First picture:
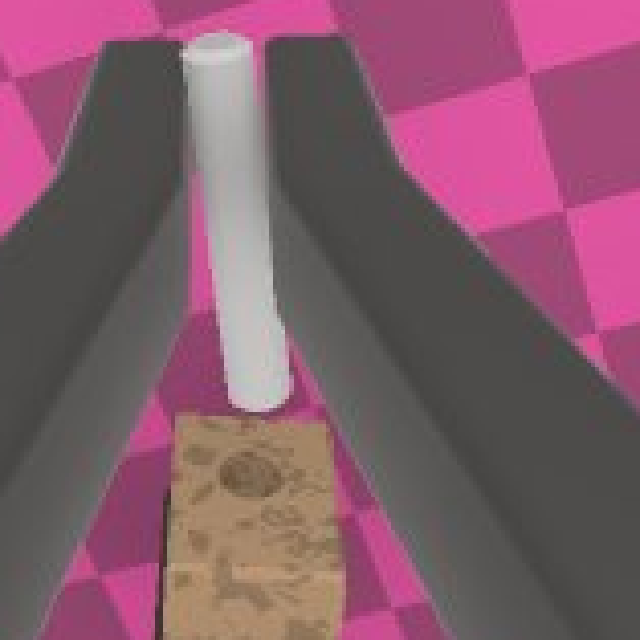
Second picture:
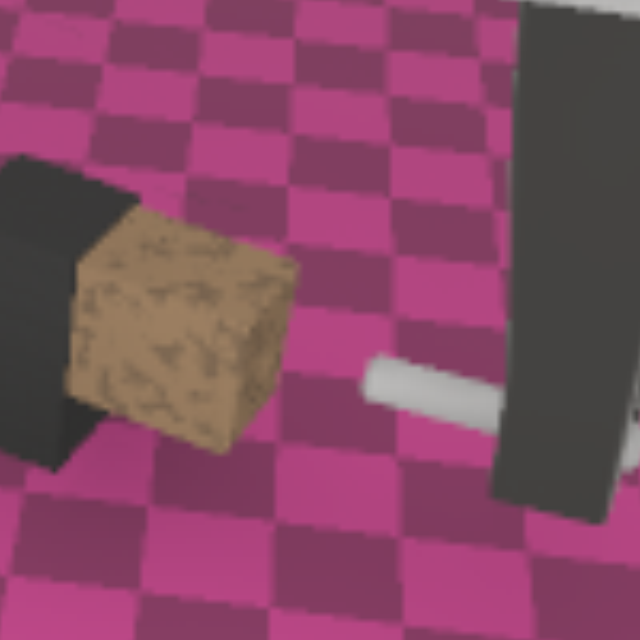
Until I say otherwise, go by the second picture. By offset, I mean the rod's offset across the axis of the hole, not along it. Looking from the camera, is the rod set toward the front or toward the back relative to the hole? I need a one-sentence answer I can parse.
It is set toward the front.
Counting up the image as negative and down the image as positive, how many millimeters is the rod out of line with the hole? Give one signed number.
-4 mm
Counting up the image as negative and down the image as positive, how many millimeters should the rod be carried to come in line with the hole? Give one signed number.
+4 mm
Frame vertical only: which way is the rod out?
Toward the top
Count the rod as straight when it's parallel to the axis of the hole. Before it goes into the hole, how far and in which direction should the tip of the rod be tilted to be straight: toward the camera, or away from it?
9° away from the camera
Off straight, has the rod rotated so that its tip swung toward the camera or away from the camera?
Toward the camera
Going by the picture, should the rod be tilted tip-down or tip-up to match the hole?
tip-up
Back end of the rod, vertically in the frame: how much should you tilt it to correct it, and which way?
5°, down
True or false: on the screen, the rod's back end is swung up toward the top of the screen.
True
